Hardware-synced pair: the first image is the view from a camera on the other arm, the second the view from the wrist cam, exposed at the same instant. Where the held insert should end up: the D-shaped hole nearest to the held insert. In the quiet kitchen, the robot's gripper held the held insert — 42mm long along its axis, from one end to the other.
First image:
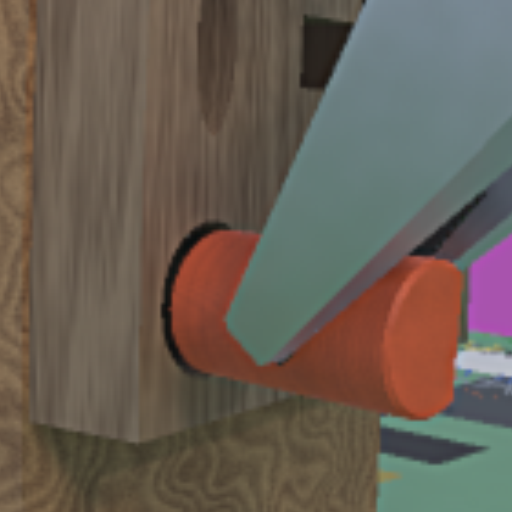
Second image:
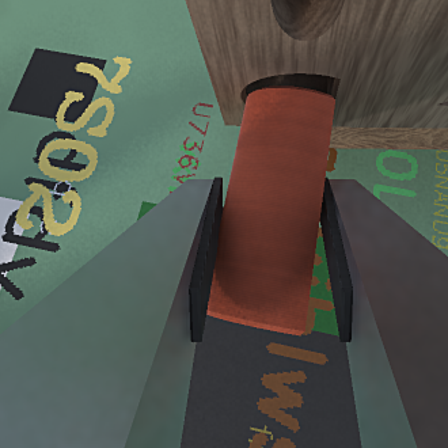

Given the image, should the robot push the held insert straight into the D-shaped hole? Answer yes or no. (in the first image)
No. Swing the held insert's tail end 2.8° up in the image and 8.8° farther from the camera, pivoting on its tip. Then slide it straight in.
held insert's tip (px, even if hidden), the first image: (218, 301)
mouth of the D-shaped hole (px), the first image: (208, 300)
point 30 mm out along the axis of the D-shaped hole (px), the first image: (372, 319)
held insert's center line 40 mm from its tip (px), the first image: (421, 339)
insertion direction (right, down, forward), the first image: [-0.88, -0.08, 0.46]
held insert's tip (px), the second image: (300, 105)
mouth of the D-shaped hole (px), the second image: (299, 97)
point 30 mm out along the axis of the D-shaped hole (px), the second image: (300, 244)
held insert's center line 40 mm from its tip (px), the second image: (267, 310)
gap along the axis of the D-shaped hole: 1.9 mm
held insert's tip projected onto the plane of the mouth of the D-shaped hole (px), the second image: (300, 97)
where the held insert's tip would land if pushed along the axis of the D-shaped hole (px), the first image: (209, 300)
